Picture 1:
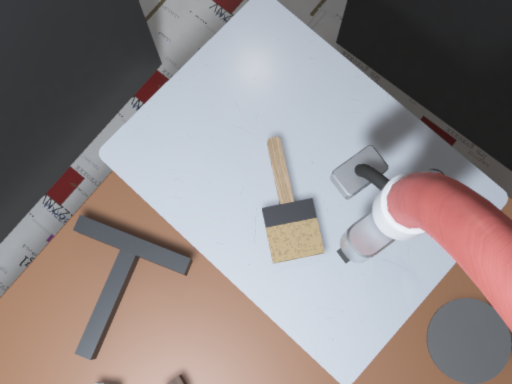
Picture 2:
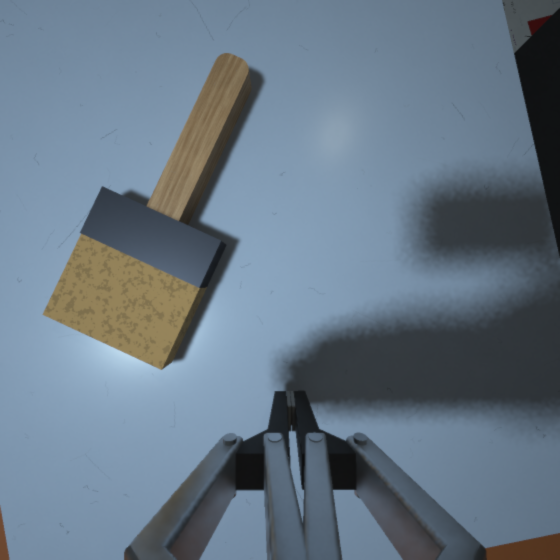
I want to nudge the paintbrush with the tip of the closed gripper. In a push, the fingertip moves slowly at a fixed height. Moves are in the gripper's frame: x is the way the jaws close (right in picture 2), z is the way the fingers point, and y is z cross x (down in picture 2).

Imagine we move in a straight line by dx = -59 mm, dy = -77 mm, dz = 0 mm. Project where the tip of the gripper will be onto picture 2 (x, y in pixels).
(176, 253)

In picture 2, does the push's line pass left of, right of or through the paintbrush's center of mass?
Through it

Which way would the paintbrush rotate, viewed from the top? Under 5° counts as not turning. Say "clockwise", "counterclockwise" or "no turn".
no turn

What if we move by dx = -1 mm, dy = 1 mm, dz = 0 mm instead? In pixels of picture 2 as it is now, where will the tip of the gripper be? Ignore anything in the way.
(288, 403)
